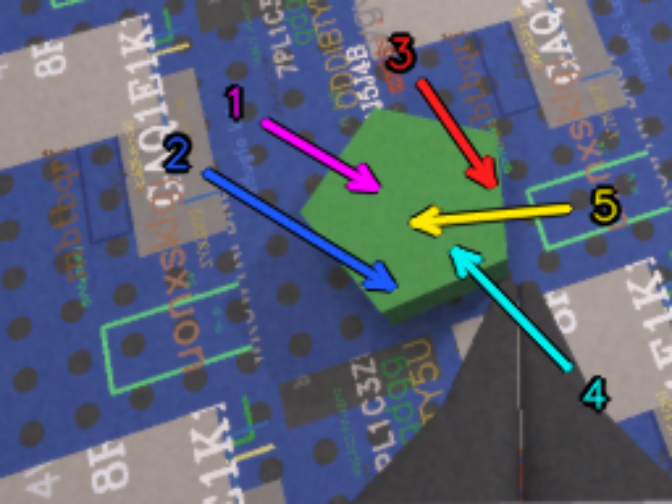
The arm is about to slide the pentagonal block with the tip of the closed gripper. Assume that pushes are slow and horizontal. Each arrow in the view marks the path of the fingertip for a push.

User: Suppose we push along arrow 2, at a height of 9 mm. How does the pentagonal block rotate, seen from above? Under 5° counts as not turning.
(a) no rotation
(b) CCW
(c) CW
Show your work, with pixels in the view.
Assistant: The push goes from (207, 173) to (390, 285).
In the view, it goes mostly right.
The center of mass is at (416, 213). Projected to the push's height, it's at (418, 217).
The push's line passes below the center of mass.
Pushing right, below the center of mass, turns it counterclockwise.
Answer: b
